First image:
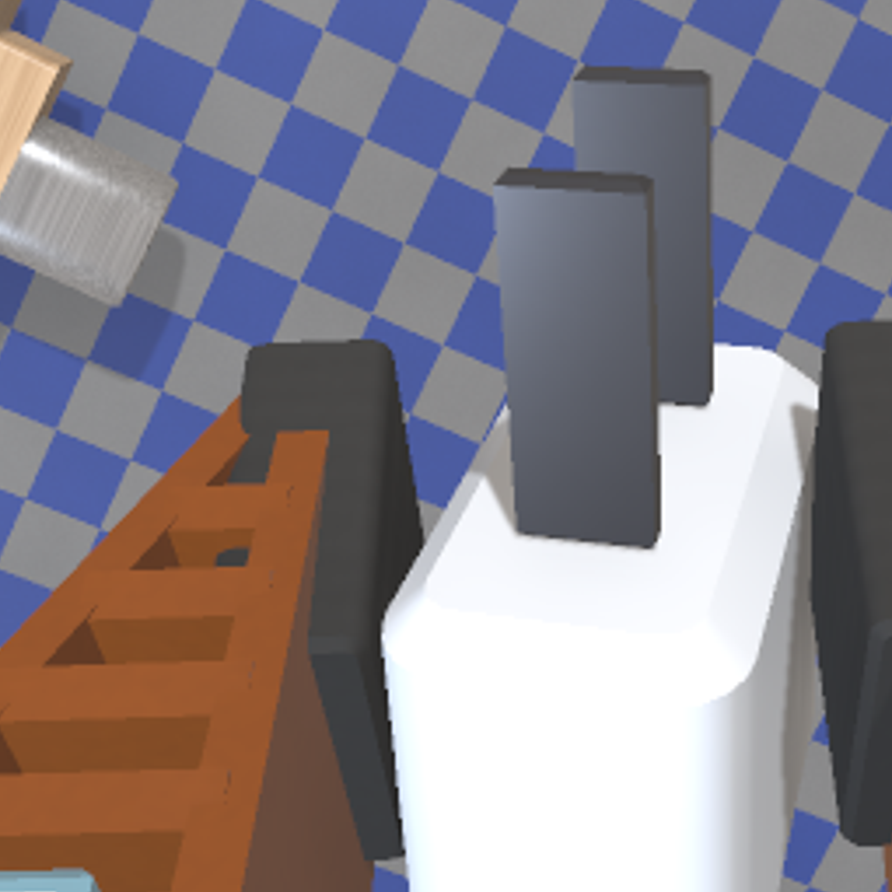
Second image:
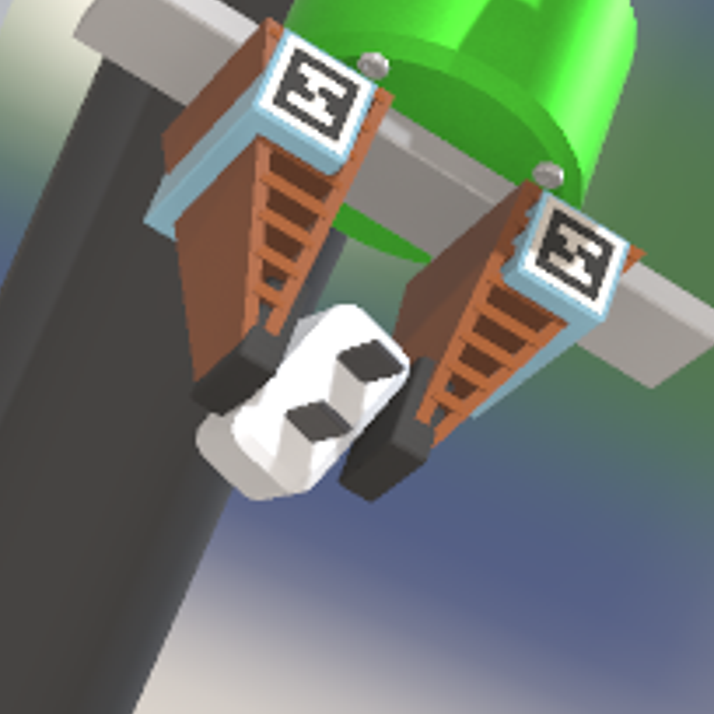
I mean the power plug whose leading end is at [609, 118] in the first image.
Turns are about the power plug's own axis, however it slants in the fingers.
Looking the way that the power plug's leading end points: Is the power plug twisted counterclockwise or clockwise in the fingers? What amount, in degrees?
Counterclockwise, 14°
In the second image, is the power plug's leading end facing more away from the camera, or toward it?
Toward
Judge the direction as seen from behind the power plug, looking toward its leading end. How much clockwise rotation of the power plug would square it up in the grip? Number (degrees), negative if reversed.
14
